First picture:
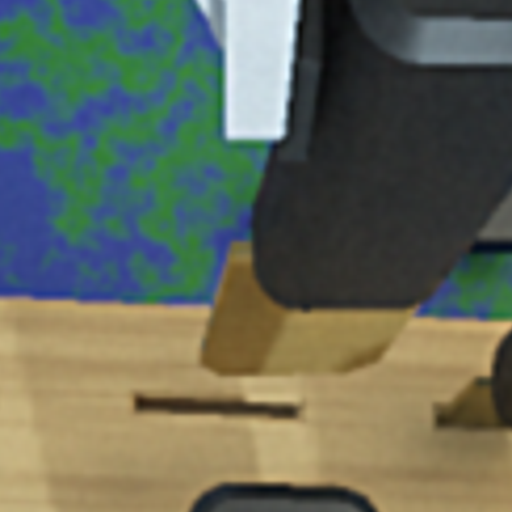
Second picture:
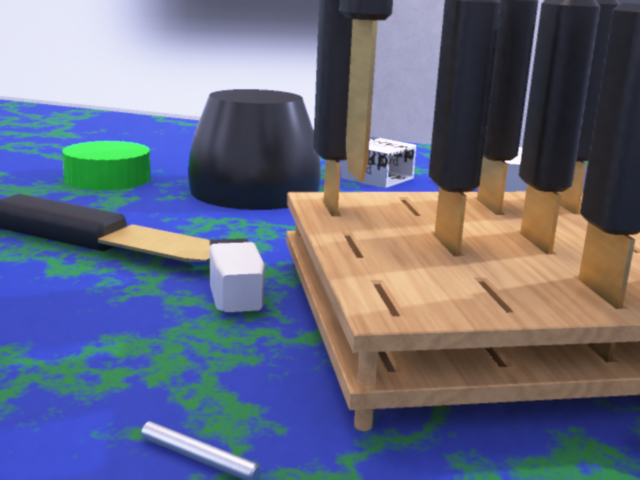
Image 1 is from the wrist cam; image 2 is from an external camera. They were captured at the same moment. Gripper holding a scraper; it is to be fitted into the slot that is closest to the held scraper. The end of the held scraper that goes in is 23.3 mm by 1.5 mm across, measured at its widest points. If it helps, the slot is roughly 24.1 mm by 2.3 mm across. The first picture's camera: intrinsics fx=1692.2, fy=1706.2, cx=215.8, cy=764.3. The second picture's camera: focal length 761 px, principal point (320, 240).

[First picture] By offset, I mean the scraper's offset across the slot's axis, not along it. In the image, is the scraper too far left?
No
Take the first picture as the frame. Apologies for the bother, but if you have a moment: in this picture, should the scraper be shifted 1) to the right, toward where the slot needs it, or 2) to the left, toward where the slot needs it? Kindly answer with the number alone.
2
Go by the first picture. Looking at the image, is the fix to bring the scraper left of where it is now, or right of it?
The fix is to bring it left.
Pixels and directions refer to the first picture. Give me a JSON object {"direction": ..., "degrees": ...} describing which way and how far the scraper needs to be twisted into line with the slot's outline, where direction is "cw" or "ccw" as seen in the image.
{"direction": "cw", "degrees": 3}
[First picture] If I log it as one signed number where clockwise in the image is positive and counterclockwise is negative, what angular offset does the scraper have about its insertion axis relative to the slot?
-3°
